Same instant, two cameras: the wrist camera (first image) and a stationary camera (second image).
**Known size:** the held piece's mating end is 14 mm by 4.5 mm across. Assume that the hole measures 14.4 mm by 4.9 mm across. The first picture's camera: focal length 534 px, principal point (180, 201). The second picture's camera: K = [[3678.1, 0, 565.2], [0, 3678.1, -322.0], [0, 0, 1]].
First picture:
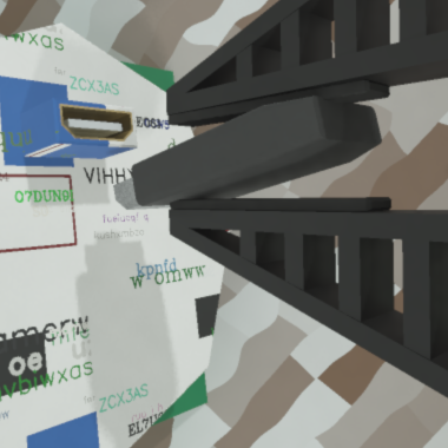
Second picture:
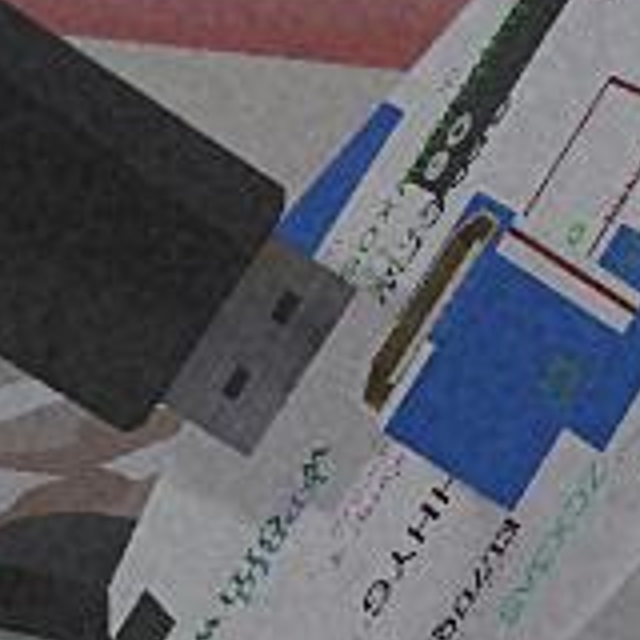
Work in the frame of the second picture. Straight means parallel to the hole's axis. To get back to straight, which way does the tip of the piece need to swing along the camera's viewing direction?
Toward the camera

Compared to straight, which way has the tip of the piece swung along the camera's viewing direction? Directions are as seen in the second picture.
Away from the camera

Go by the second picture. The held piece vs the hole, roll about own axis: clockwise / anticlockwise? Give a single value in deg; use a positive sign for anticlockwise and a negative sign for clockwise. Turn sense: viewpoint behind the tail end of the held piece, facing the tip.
0

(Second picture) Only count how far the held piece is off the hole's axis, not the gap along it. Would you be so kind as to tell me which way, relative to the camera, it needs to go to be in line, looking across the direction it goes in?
Toward the camera

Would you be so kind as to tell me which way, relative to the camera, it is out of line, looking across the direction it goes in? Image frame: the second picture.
Away from the camera
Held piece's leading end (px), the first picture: (145, 197)
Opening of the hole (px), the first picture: (98, 124)
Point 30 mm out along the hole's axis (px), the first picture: (227, 73)
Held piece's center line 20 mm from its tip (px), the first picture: (223, 168)
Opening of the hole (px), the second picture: (426, 306)
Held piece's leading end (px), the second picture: (294, 365)
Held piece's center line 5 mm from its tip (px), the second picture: (241, 331)
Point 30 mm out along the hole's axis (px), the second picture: (71, 79)
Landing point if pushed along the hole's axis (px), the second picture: (299, 368)
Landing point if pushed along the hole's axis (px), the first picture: (143, 197)
